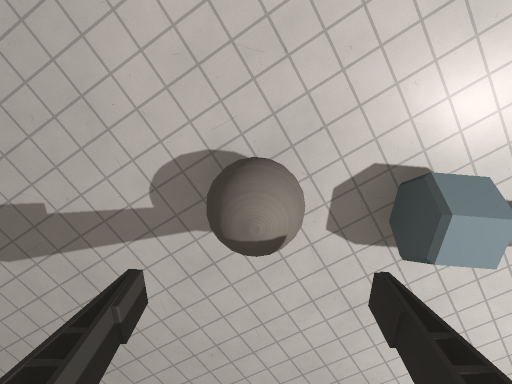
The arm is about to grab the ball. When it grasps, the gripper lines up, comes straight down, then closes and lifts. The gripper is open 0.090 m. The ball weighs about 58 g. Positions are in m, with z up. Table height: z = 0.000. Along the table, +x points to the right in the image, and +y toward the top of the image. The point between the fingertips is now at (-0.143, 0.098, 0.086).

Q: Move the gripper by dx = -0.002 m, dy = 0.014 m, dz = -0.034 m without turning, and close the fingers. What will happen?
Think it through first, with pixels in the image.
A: Open fingertips: (164, 217) and (344, 219)
Their height above the table: 0.052 m
Way in: clear.
The fingers overlap it by 0.005 m from their tips.
They meet a corner or a slope.
That's too steep for friction to hold.
Answer: It slips out of the fingers as they lift.
